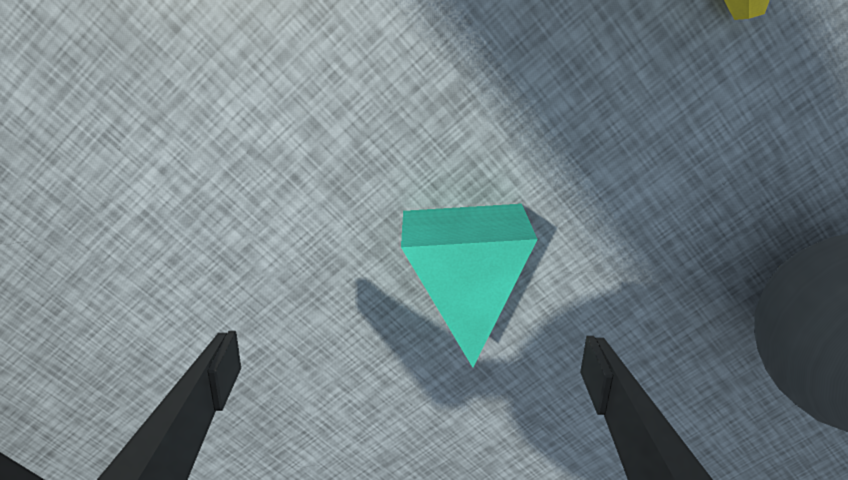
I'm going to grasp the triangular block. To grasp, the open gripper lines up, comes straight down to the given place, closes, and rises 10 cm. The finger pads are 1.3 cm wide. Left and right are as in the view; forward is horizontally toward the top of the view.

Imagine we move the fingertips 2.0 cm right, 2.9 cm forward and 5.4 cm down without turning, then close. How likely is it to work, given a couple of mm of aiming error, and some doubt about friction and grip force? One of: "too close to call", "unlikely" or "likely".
unlikely

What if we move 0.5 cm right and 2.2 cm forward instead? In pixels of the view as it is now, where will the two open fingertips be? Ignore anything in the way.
(246, 280) and (610, 285)

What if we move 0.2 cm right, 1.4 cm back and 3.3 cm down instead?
(276, 326) and (558, 329)
